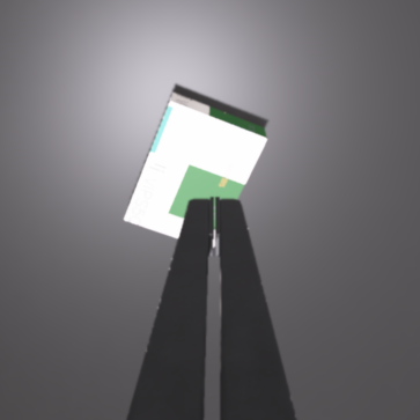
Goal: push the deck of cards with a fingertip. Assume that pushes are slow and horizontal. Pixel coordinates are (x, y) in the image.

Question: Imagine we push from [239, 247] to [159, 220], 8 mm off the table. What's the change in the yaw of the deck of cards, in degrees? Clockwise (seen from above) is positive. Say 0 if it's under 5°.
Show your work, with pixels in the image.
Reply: In the image, it goes mostly left.
The center of mass is at [193, 174].
The push's line passes below the center of mass.
Pushing left, below the center of mass, turns it clockwise.
Answer: 37
